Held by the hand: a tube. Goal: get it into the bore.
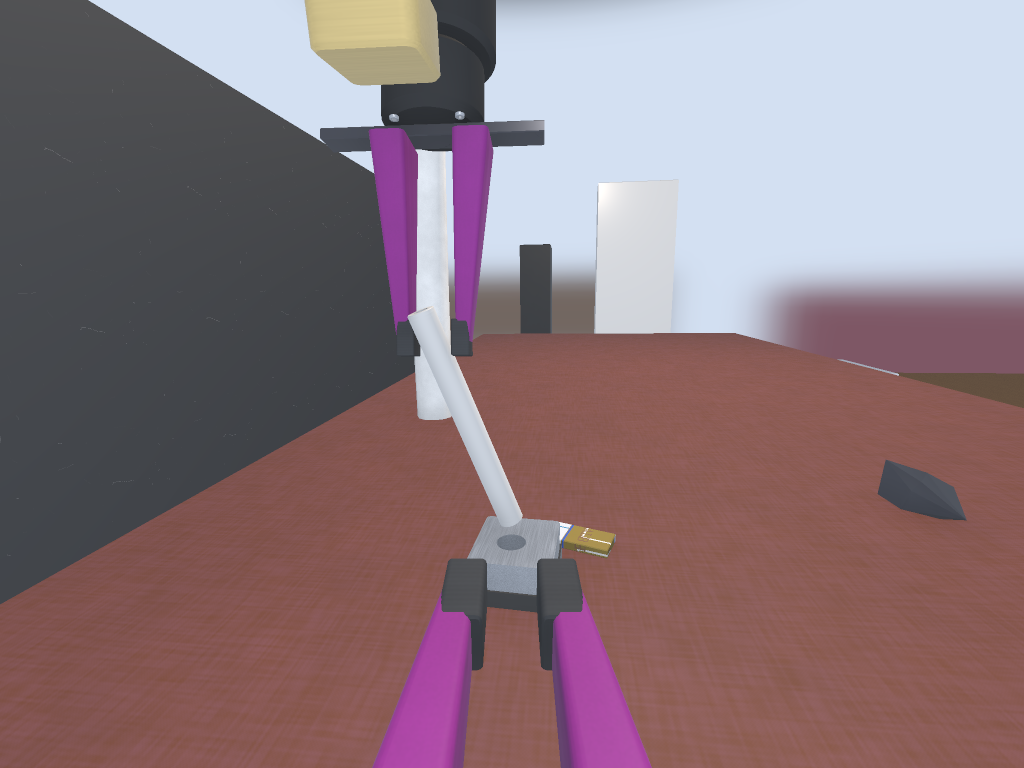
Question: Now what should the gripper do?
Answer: Tilt the tube's tail end 20° to the right and 7° away from the viewer, pivoting on its leading end. Move the tube 4 mm toward the viewer. Then guide it straight in.
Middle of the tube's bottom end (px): (511, 518)
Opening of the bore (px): (511, 542)
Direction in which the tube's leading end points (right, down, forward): [0.35, 0.89, 0.31]
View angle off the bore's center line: 59°
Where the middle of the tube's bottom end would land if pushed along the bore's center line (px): (511, 538)
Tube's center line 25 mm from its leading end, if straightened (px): (510, 481)
